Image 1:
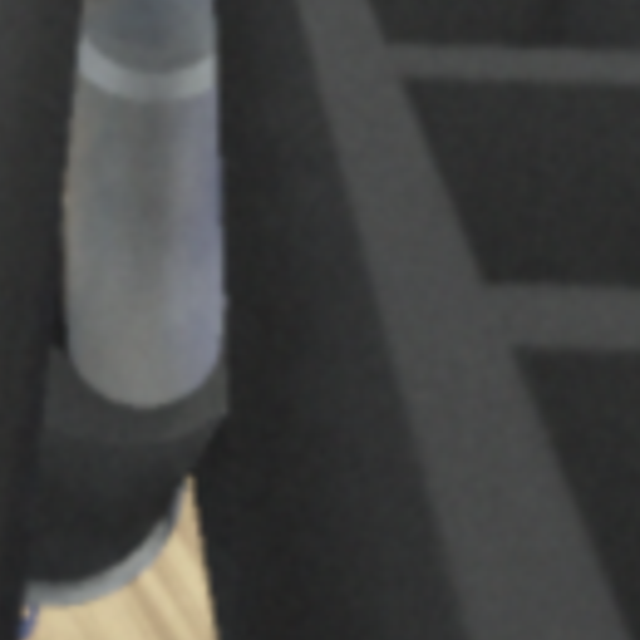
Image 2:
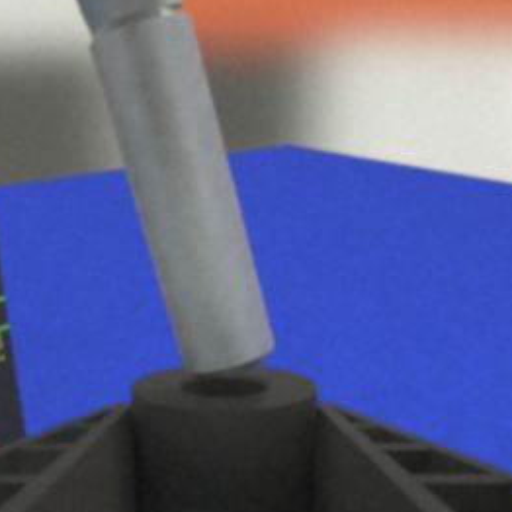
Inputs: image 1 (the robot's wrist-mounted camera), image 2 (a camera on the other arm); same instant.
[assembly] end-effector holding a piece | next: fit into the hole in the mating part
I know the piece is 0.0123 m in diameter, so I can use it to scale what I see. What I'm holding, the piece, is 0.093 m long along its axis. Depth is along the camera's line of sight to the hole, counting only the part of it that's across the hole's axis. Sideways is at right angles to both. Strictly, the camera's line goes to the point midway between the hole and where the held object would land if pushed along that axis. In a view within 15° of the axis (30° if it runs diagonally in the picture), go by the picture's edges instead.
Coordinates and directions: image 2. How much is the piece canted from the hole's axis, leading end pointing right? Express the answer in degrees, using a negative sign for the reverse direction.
15

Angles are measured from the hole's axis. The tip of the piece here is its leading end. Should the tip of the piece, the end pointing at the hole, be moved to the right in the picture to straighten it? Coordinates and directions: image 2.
No
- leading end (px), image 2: (231, 365)
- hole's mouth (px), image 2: (224, 384)
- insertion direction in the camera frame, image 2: [0.00, 0.95, 0.32]
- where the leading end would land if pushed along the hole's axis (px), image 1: (129, 371)
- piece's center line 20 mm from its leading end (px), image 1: (148, 204)

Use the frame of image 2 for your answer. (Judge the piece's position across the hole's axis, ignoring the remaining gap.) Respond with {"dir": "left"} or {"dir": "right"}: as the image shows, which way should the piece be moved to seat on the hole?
{"dir": "left"}
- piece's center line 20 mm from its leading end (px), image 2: (190, 214)
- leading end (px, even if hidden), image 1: (143, 343)
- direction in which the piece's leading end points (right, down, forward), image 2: [0.26, 0.91, 0.32]
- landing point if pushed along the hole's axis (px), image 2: (231, 396)
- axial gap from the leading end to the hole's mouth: 4.4 mm
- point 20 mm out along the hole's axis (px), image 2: (224, 241)

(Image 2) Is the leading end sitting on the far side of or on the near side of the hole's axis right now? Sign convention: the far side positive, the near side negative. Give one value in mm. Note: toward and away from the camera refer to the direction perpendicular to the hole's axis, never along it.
-6.9
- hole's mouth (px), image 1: (105, 299)
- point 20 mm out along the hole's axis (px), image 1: (172, 158)

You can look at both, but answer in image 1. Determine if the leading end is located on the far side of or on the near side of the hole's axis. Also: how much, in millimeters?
5.3 mm to the near side
